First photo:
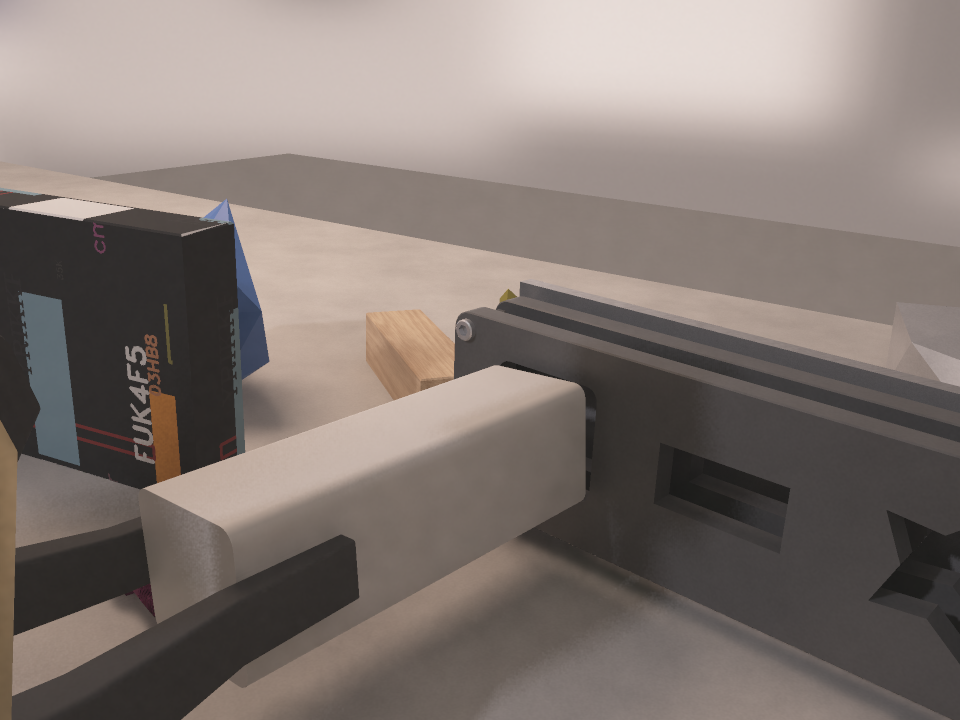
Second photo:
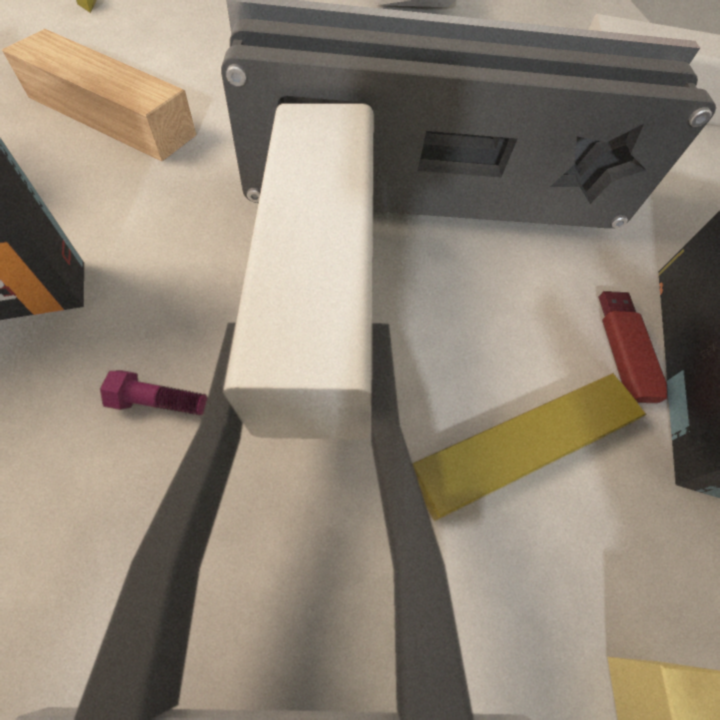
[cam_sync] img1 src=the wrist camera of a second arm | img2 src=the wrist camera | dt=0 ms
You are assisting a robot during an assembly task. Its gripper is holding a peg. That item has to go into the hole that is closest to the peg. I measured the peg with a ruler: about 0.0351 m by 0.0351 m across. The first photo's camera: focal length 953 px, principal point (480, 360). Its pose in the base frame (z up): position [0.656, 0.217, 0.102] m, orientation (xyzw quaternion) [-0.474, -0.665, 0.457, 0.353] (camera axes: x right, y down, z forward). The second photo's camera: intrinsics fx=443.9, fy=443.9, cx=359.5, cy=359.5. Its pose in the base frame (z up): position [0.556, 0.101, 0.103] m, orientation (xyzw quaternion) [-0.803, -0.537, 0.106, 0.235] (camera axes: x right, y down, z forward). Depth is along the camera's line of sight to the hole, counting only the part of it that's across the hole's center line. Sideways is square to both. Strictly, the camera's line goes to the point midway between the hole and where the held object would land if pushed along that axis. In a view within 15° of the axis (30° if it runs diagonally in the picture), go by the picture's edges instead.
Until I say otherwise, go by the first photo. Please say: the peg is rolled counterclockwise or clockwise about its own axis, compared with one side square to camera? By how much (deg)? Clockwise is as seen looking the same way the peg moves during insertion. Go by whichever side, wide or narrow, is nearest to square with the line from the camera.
Clockwise, 31°
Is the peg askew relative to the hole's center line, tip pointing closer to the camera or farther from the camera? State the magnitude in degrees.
Closer, 1°
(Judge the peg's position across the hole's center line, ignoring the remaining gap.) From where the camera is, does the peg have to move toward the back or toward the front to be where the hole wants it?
back
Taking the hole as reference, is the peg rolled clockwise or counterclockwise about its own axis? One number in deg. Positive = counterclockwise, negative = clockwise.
5
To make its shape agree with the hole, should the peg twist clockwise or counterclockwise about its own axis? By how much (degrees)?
Clockwise, 5°
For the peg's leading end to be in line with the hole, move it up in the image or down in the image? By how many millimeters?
Down, 0.4 mm
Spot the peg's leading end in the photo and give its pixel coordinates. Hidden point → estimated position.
(535, 432)
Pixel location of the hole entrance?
(543, 430)
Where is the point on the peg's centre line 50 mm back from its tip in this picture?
(408, 488)
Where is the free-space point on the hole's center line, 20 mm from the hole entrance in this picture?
(498, 450)
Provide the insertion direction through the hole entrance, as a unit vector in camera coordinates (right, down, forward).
[0.67, -0.22, 0.71]
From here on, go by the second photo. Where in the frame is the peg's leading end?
(327, 148)
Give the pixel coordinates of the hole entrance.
(325, 143)
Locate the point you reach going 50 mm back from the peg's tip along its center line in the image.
(319, 244)
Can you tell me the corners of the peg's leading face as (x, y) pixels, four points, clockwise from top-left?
(274, 103), (373, 104), (371, 186), (288, 186)
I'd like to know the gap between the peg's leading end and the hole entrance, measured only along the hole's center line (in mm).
4.8 mm
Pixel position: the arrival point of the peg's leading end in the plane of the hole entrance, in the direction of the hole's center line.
(328, 141)
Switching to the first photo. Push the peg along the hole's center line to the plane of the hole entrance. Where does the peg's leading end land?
(546, 427)
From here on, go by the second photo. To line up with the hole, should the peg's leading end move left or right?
Left
